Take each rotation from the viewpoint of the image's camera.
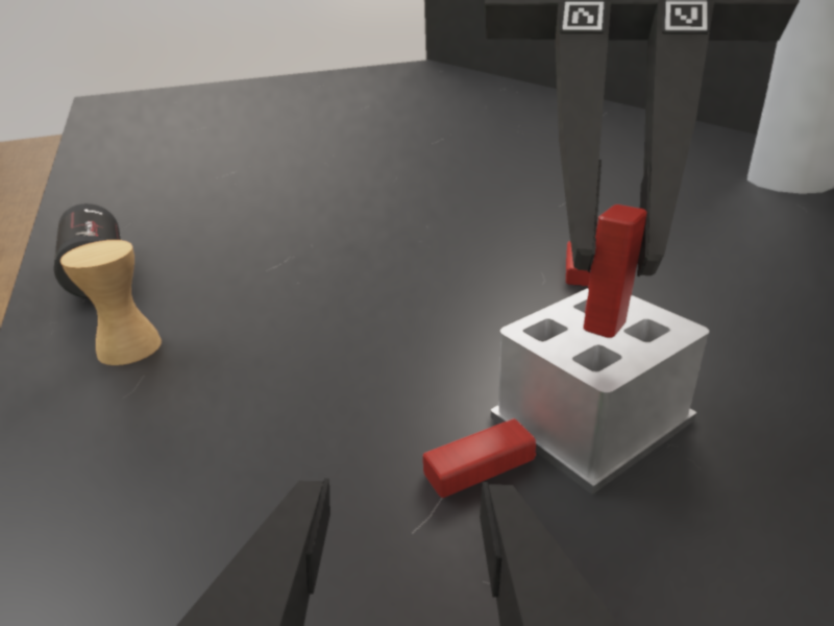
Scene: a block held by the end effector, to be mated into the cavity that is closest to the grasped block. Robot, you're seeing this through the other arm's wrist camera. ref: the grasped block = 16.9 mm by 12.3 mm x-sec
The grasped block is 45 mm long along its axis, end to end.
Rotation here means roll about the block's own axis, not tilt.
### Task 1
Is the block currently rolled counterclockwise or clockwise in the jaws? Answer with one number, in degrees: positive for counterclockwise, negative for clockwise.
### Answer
-23
